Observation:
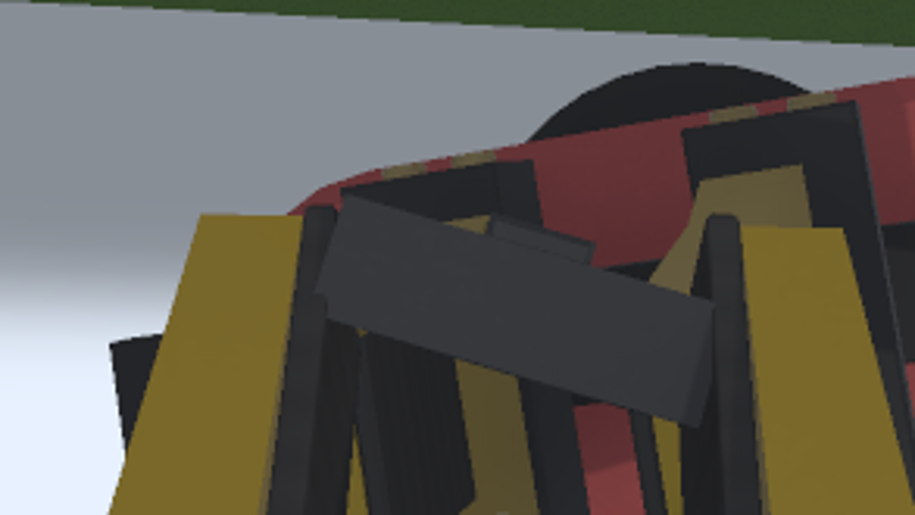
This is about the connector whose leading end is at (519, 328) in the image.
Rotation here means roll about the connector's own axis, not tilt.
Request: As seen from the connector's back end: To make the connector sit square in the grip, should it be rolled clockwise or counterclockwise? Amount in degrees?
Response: Counterclockwise, 15°
